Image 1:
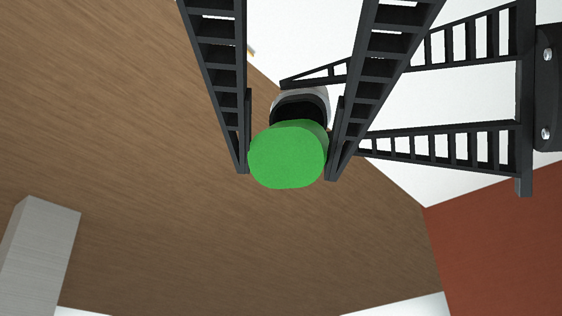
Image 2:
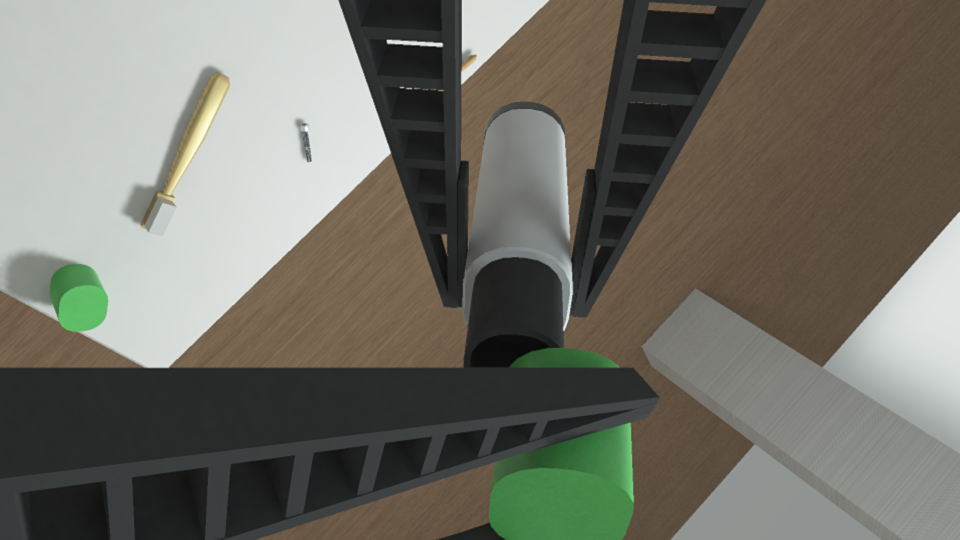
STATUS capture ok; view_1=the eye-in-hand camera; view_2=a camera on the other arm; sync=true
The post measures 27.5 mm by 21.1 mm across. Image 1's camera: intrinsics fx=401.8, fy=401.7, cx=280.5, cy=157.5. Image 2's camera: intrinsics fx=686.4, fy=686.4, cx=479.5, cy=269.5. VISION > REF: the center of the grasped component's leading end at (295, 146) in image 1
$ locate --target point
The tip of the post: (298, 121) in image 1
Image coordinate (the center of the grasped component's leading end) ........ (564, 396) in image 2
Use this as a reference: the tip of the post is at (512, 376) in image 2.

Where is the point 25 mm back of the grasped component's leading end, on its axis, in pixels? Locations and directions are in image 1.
(285, 157)
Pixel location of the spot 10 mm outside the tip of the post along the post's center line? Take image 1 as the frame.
(296, 125)
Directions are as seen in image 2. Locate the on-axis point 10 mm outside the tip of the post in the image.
(511, 412)
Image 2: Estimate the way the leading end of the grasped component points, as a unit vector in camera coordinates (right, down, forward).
[0.13, -0.68, 0.72]
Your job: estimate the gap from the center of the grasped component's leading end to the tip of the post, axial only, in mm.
2.5 mm
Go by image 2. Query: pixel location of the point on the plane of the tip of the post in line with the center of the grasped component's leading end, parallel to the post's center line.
(564, 387)
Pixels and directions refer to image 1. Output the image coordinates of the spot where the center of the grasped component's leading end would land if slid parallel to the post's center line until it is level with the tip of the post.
(296, 145)
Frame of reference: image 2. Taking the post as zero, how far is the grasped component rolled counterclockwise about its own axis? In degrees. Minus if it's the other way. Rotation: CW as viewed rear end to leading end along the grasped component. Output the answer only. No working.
0.1
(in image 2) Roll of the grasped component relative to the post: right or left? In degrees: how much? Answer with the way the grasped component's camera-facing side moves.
left, 0.1 deg
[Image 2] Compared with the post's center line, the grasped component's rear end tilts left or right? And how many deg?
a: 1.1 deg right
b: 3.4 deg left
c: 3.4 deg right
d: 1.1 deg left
b
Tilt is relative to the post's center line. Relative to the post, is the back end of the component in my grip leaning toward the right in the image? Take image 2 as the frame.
No
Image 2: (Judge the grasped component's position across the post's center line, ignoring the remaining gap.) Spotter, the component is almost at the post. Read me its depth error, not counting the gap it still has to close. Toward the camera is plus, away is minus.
-3.2 mm
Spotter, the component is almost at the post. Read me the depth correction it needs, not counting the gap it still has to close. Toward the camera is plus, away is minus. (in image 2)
+3.2 mm
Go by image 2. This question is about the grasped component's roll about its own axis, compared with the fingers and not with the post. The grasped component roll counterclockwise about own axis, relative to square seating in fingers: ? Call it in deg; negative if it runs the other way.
12.0
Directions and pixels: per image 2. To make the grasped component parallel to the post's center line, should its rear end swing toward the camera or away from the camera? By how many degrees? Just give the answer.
toward, 5.6 deg
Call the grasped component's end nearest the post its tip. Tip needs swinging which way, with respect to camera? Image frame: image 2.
Away from the camera.
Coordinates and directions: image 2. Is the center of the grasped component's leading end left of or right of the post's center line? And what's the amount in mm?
right, 10.9 mm
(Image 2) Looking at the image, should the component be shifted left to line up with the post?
Yes
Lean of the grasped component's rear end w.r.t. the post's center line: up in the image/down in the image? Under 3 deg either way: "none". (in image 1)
none
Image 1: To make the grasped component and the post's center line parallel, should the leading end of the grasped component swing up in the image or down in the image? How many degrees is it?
up, 2.1 deg
